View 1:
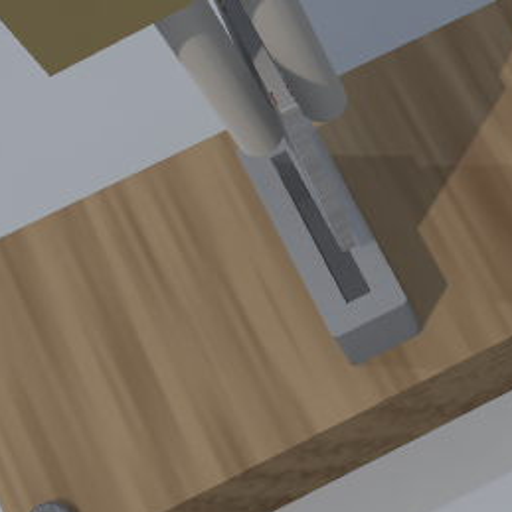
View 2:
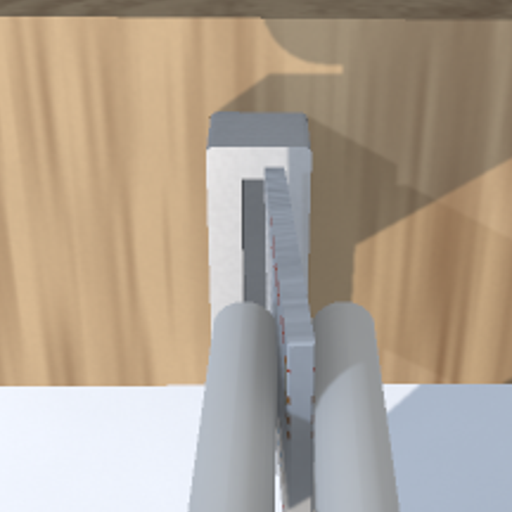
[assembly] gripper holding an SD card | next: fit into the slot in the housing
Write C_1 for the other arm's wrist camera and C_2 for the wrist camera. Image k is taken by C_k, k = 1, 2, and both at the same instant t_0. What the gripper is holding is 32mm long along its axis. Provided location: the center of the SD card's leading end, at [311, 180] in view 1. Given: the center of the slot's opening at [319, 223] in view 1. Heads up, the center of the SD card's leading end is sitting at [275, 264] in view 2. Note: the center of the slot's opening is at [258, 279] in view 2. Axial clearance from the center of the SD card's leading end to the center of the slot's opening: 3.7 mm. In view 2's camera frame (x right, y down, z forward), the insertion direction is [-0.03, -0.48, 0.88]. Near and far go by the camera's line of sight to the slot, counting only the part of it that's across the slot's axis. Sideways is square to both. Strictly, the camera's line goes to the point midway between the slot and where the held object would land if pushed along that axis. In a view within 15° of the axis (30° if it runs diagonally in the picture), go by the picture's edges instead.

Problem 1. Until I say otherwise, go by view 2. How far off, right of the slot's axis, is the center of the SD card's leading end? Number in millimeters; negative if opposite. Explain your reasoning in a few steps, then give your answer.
Leading end at [275, 264], slot at [258, 279]
Gap along the axis ≈ 3.7 mm
Pushed straight in, it lands at [274, 248]
Its miss has a component of 16.3 px right
Scale that way ≈ 8.66 px/mm
Offset = 16.3 / 8.66 = 1.9 mm
Final answer: 1.9
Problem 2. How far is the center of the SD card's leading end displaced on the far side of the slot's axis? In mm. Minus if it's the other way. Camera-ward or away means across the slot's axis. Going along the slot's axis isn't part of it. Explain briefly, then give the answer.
View 2: leading end at [275, 264], slot at [258, 279]
View 1: leading end at [311, 180], slot at [319, 223]
Let g be the gap along the axis, d the offset away from view 2's camera, and s the offset to the right in view 2
s ≈ 1.9 mm
In view 2 it looks -1.6 mm out along the axis: 0.52 g + 0.85 d - 0.01 s = -1.6
In view 1 it looks 5.4 mm out along the axis: 0.53 g - 0.85 d - 0.01 s = 5.4
Solving: g = 3.7 mm, d = -4.1 mm
Final answer: -4.1
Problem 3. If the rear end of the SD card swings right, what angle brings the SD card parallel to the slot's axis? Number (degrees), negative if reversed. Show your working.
Leading end at [275, 264]
30 mm back along its center line: [298, 449]
If it were straight, that would be at [280, 450]
The difference has a component of 17.9 px right
At about 12.17 px/mm, that's 17.9 / 12.17 = 1.5 mm
Its rear end leans asin(1.5 / 30) = 3° that way, so its leading end points left
Final answer: -3
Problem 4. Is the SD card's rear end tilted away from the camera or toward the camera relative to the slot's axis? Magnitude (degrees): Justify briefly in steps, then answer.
Leading end at [275, 264]
30 mm back along its center line: [298, 449]
If it were straight, that would be at [280, 450]
The difference has a component of 0.3 px away from the camera
At about 9.33 px/mm, that's 0.3 / 9.33 = 0.0 mm
Its rear end leans asin(0.0 / 30) = 0° that way
Final answer: 0°
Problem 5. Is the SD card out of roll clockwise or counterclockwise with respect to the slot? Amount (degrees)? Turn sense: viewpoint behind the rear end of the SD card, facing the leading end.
1° counterclockwise
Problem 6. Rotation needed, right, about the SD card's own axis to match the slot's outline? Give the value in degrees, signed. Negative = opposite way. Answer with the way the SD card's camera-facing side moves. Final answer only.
1
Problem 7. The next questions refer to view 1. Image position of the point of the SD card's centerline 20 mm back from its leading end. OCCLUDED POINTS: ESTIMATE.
[272, 91]
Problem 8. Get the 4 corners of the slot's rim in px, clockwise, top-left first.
[270, 157], [294, 146], [371, 291], [346, 303]
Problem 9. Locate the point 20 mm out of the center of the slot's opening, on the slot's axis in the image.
[274, 144]
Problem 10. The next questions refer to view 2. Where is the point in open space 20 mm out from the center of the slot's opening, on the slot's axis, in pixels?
[258, 386]
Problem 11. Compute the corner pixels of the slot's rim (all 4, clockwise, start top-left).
[241, 179], [276, 179], [274, 368], [243, 368]
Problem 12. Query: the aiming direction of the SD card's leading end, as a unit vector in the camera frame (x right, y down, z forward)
[-0.08, -0.48, 0.88]
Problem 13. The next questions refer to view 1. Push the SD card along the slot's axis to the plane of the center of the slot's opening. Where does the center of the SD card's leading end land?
[319, 194]
